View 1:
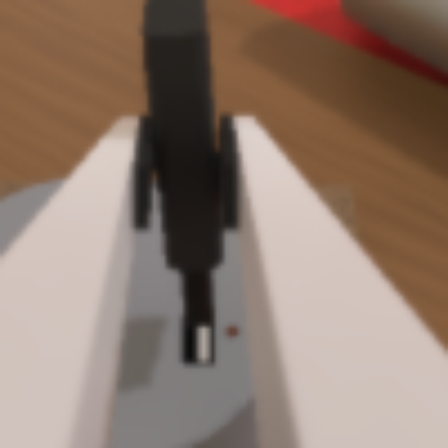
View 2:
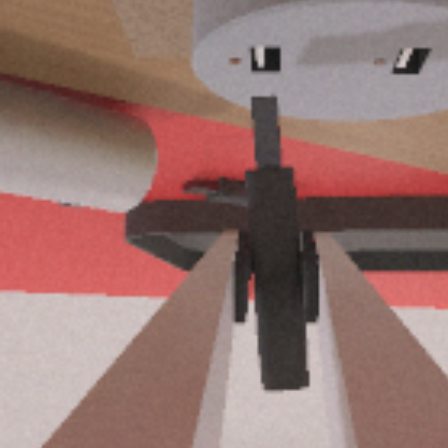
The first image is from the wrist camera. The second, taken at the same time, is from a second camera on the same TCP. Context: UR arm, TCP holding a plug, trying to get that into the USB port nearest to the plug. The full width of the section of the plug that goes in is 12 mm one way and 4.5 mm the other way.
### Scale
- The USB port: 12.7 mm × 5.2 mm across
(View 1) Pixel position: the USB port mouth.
(198, 331)
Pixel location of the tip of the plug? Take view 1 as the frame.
(200, 302)
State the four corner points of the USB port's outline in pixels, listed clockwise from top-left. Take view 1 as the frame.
(182, 299), (214, 300), (215, 365), (181, 364)
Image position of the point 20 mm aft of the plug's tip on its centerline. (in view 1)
(191, 195)
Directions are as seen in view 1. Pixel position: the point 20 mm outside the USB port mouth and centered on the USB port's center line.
(200, 248)
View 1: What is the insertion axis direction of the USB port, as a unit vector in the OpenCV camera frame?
[0.00, 0.74, 0.67]
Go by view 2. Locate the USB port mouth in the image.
(265, 60)
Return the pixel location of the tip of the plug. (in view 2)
(264, 101)
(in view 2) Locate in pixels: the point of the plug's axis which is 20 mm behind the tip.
(272, 215)
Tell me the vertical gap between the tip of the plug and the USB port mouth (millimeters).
7.5
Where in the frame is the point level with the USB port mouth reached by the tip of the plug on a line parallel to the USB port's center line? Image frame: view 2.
(264, 60)
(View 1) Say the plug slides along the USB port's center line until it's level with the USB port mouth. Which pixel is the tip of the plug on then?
(199, 331)
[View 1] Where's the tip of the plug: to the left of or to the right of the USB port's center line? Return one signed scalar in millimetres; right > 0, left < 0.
0.2
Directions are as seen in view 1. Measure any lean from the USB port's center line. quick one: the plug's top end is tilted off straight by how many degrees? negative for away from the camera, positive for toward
-11°
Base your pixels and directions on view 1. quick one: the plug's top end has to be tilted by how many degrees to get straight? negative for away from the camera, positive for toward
+11°
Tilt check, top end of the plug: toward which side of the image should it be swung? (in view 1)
Right
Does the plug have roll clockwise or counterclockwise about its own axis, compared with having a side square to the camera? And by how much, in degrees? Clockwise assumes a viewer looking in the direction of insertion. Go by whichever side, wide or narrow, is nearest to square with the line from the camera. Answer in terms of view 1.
3° clockwise
